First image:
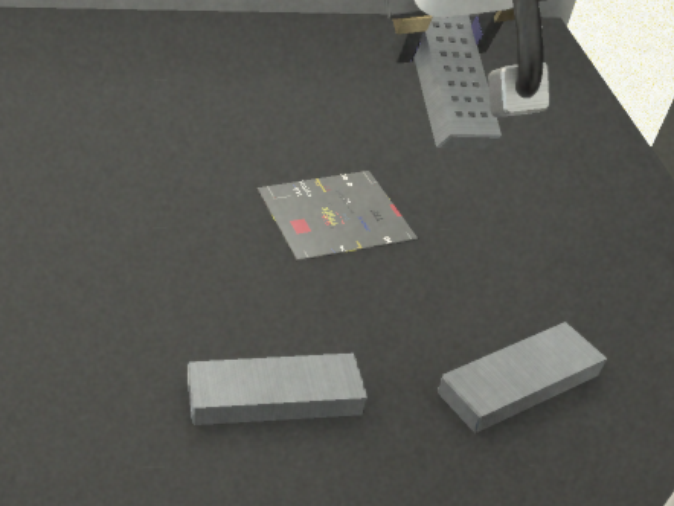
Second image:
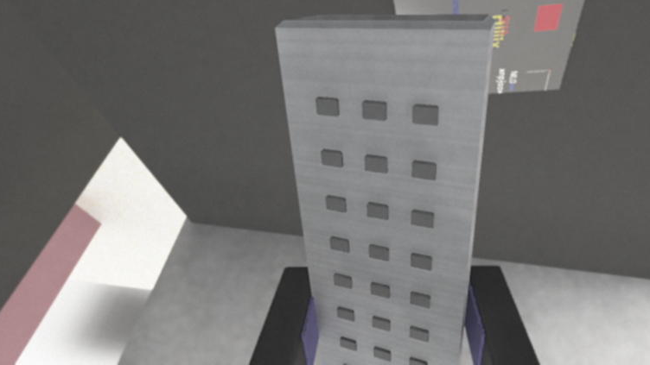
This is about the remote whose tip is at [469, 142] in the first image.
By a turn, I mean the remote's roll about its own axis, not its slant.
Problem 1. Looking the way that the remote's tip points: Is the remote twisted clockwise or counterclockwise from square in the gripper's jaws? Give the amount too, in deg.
Counterclockwise, 18°
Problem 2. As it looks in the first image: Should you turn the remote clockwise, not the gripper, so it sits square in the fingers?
No
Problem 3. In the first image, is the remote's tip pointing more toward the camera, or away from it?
Toward
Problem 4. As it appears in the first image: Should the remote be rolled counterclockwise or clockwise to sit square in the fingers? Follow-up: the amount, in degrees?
Counterclockwise, 18°
